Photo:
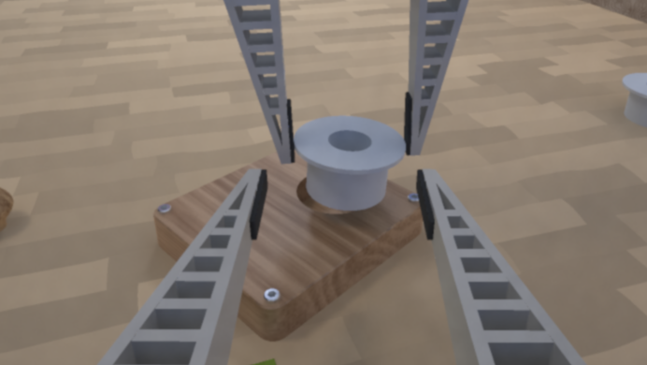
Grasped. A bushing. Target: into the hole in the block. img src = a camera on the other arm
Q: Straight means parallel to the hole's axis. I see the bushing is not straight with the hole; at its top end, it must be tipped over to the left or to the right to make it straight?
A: It must be tipped to the left.

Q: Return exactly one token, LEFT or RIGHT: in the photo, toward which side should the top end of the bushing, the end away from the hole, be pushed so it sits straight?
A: LEFT

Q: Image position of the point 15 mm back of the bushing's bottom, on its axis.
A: (348, 158)

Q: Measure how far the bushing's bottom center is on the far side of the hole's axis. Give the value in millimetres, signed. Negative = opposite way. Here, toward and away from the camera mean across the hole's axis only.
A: -10.9

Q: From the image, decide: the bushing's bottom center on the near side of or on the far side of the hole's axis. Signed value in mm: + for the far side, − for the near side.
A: -10.9

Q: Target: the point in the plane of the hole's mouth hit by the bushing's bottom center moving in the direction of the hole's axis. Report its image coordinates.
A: (345, 204)

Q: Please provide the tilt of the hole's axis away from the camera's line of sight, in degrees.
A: 56°

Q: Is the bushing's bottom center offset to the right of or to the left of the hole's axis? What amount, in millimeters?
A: Right, 4.9 mm

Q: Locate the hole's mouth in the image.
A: (335, 190)
